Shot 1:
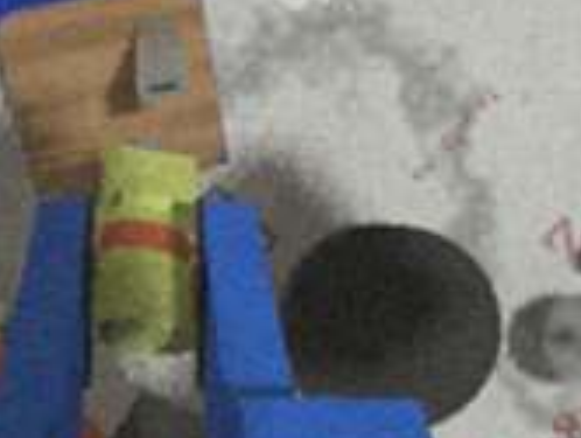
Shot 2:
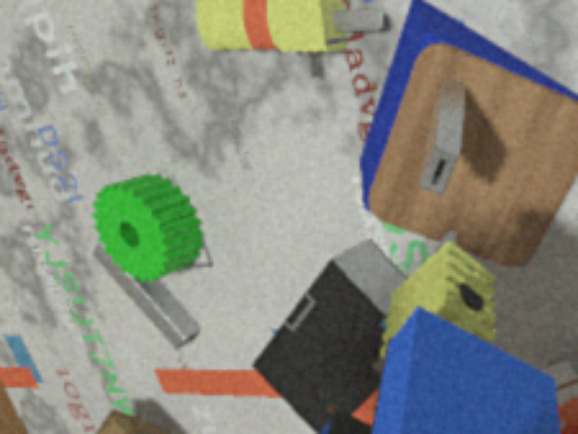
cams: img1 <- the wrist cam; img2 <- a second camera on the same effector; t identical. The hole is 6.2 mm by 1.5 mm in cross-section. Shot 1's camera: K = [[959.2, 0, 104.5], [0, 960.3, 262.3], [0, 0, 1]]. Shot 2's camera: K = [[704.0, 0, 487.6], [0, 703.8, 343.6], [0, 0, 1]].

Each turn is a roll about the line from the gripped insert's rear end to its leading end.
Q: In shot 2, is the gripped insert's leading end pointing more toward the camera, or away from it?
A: away
